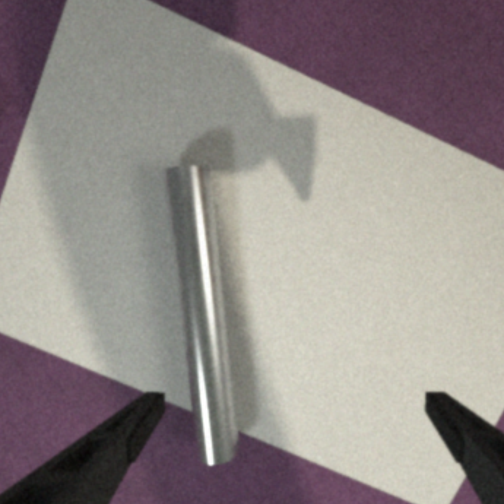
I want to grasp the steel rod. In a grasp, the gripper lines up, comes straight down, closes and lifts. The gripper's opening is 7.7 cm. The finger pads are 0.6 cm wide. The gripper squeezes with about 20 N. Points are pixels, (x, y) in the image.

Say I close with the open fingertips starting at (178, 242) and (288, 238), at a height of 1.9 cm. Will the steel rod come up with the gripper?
No.
